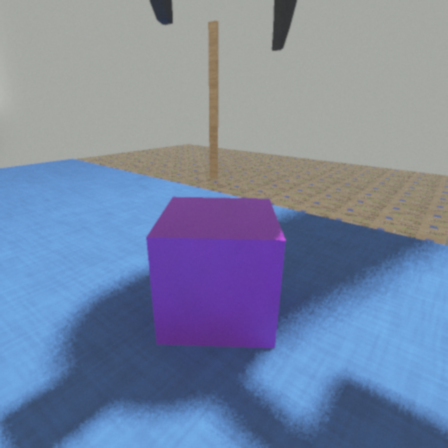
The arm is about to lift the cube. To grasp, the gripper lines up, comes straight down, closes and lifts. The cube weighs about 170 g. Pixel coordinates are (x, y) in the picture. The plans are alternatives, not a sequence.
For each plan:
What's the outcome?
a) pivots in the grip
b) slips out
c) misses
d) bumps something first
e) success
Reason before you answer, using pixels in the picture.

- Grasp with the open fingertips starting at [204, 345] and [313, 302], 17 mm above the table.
Way in: clear.
The fingers overlap it by 40 mm from their tips.
They meet a corner or a slope.
That's too steep for friction to hold.
Answer: b

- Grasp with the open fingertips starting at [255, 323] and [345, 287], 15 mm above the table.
Way in: a finger hits the cube at [257, 239].
Answer: d
